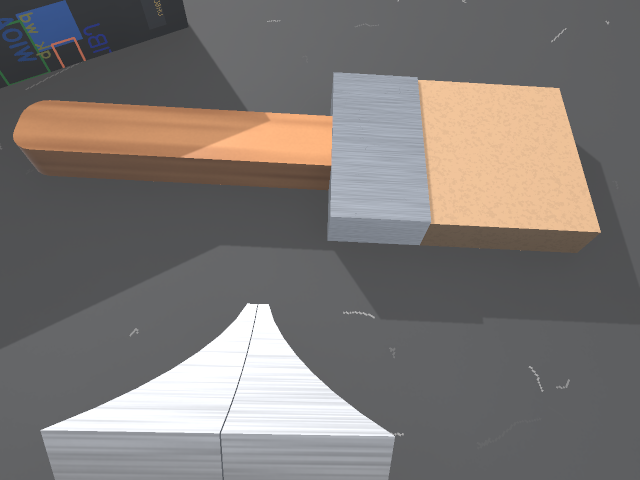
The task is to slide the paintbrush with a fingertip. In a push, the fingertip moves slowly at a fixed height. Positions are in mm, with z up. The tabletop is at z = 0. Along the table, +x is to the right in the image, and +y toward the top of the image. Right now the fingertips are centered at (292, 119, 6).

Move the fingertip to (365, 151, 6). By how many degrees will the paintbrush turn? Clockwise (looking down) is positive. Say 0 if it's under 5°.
-6

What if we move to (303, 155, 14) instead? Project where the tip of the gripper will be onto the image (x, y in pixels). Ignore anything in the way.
(309, 182)

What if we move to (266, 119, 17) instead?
(137, 303)
